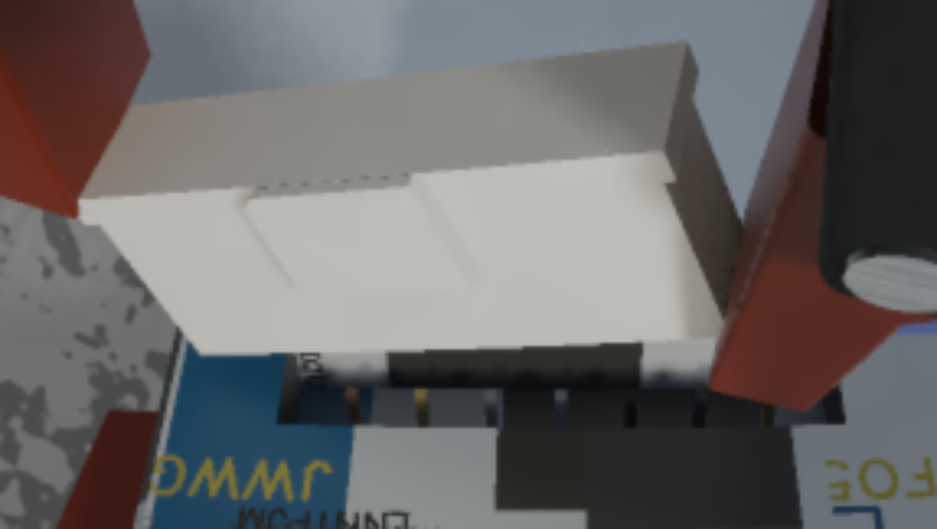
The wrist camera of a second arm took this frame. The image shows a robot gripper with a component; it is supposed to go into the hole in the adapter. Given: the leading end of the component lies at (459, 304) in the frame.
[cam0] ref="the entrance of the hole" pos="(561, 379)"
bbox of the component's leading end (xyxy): [202, 239, 748, 357]
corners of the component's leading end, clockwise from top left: (239, 271), (748, 239), (731, 340), (202, 357)
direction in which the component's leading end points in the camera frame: [0.33, 0.74, 0.58]
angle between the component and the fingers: 28.3 degrees
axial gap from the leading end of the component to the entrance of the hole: 6.9 mm
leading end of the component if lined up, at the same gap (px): (561, 302)
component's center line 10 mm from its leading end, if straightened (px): (451, 176)
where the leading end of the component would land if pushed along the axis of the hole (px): (465, 381)
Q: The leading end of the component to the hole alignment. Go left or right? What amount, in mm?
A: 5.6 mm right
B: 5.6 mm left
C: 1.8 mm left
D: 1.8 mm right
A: A
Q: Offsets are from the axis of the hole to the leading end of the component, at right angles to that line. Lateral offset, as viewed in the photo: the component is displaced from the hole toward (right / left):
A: Left
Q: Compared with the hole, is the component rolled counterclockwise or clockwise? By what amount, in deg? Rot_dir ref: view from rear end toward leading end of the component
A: clockwise, 12.5 degrees
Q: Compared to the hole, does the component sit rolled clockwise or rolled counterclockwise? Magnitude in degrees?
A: clockwise, 12.5 degrees
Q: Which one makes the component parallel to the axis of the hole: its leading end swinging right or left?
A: left
